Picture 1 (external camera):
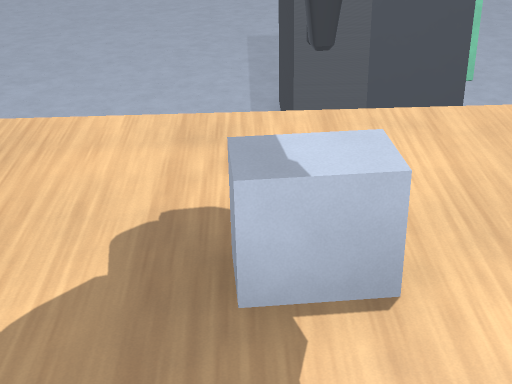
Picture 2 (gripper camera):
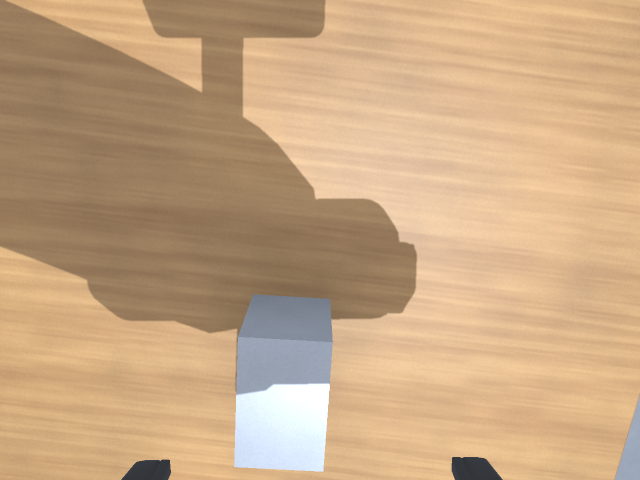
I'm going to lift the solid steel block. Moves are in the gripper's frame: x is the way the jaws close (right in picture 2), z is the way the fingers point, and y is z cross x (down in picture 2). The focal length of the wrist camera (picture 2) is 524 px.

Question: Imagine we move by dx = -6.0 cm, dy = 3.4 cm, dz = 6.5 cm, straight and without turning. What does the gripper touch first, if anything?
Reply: The solid steel block
